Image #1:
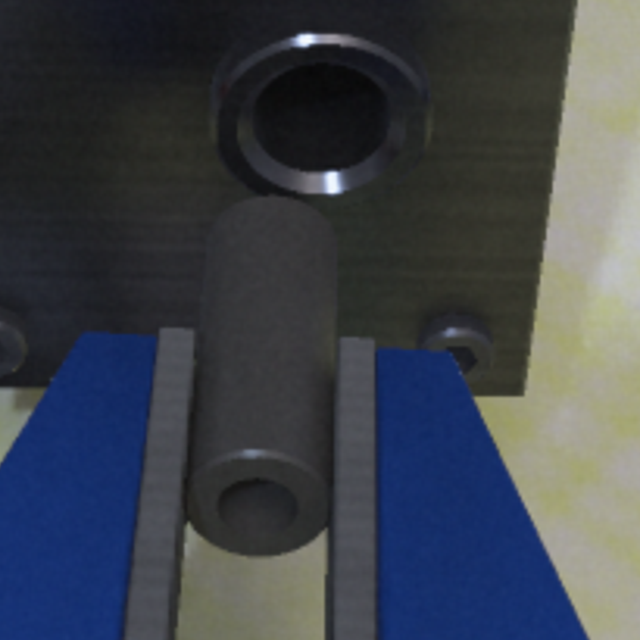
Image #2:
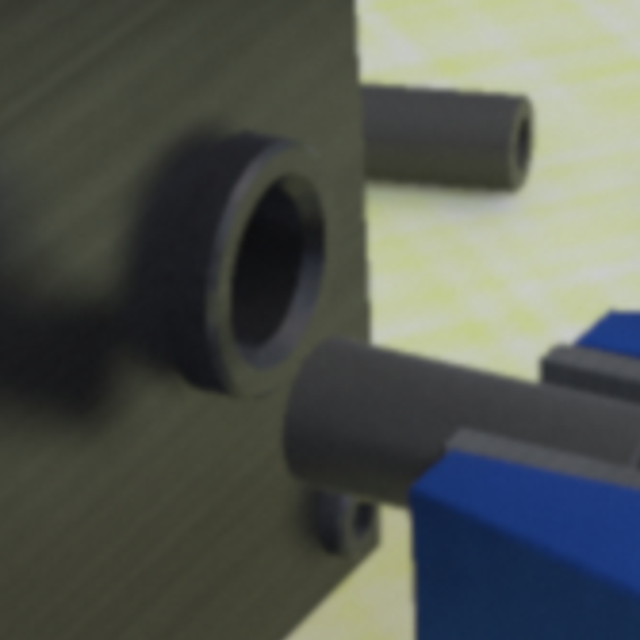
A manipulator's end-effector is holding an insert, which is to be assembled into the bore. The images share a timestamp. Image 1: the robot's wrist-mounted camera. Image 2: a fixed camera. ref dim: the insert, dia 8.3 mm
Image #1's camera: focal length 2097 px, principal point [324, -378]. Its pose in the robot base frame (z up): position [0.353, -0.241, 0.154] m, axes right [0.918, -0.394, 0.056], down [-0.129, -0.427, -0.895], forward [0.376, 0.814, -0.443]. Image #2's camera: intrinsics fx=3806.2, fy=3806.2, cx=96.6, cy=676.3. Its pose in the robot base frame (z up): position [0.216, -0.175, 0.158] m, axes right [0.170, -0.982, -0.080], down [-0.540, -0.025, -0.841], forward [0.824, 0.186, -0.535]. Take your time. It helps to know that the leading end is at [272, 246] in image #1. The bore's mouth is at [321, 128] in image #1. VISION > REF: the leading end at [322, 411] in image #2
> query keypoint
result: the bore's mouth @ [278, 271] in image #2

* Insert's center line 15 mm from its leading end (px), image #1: [261, 433]
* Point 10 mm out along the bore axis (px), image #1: [326, 239]
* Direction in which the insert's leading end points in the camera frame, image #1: [0.02, -0.44, 0.90]
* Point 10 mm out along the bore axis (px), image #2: [444, 303]
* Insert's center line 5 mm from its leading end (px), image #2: [403, 430]
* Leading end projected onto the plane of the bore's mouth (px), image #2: [259, 397]
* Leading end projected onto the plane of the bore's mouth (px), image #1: [271, 203]

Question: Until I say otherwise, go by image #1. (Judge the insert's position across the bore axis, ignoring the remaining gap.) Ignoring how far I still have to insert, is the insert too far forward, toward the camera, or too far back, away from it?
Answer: It's too far back.

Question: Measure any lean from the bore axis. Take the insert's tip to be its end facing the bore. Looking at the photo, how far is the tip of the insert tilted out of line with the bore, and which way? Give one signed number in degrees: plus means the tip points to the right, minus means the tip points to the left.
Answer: 3°

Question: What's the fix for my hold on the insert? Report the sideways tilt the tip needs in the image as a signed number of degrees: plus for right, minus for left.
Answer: -3°

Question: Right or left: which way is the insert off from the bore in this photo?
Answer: It's off to the left.
